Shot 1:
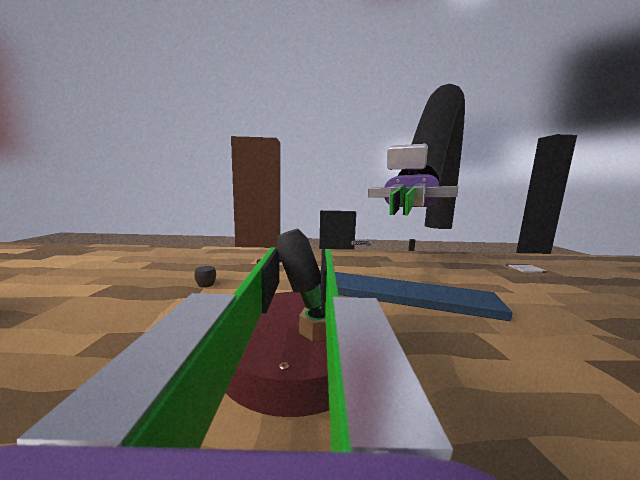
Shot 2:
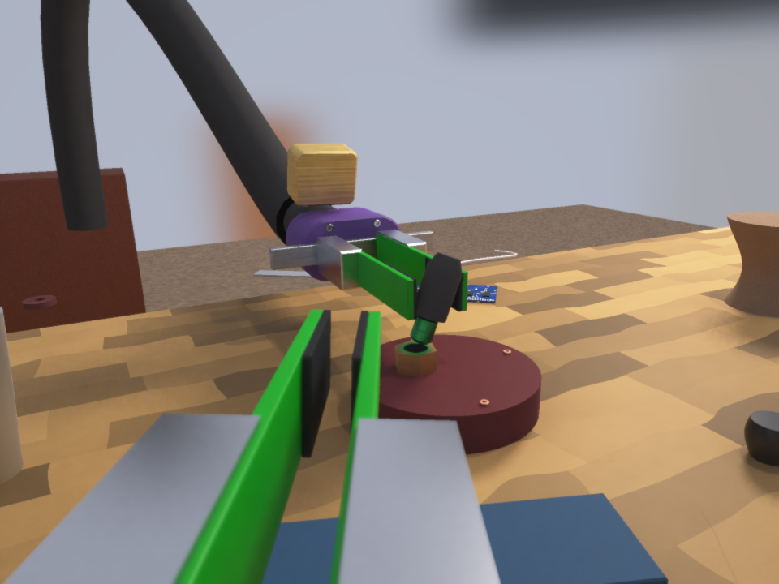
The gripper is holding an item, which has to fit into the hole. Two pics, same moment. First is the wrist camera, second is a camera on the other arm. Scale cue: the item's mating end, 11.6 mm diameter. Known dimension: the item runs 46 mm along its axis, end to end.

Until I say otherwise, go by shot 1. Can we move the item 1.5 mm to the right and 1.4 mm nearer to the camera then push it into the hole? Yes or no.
No. Tilt the item's upper end 21° to the right, pivoting on its lower end. Then make that move, and slide it straight in.
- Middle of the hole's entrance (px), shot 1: [318, 313]
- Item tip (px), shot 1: [315, 306]
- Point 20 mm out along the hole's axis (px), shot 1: [319, 280]
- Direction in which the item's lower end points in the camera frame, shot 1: [0.33, 0.93, 0.18]
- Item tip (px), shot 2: [419, 341]
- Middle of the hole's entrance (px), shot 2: [415, 348]
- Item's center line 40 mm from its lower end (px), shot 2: [445, 267]
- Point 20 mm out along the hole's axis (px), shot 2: [415, 311]
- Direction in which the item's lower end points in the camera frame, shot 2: [-0.31, 0.94, 0.15]
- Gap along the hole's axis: 3.8 mm
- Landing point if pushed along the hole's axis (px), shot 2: [419, 348]
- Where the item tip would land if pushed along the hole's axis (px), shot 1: [315, 312]
